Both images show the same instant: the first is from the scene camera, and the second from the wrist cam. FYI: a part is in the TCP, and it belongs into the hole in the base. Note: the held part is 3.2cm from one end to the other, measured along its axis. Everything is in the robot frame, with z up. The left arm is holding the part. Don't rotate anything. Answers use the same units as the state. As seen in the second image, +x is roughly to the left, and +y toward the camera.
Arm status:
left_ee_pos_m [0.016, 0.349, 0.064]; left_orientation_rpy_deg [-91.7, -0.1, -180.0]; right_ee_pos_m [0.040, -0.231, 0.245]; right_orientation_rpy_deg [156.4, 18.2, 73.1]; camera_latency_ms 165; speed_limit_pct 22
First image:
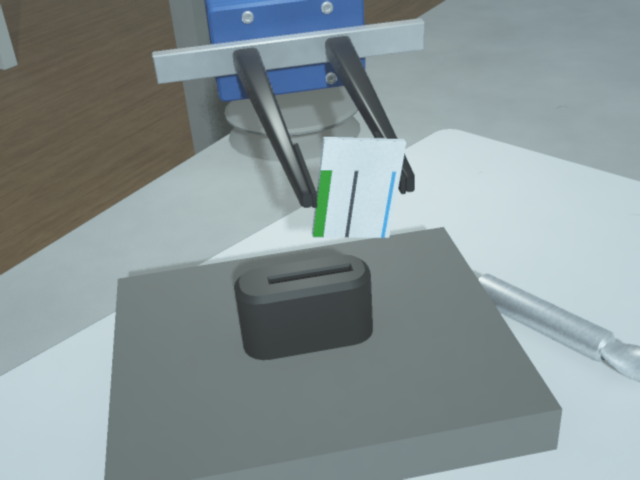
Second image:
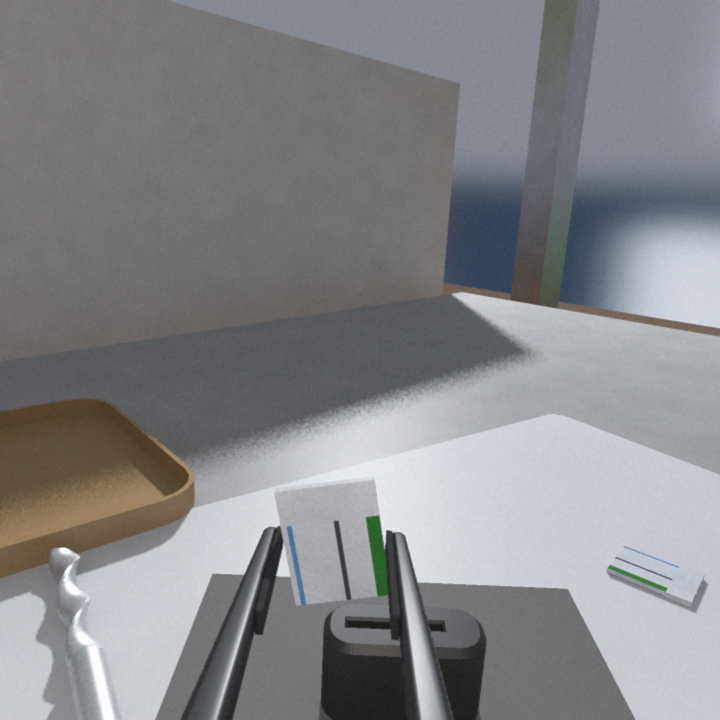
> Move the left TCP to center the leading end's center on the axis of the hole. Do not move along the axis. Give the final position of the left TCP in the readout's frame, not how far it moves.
[0.002, 0.346, 0.064]
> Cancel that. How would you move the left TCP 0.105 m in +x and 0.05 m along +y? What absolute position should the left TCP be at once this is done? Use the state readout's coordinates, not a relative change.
[0.121, 0.399, 0.064]
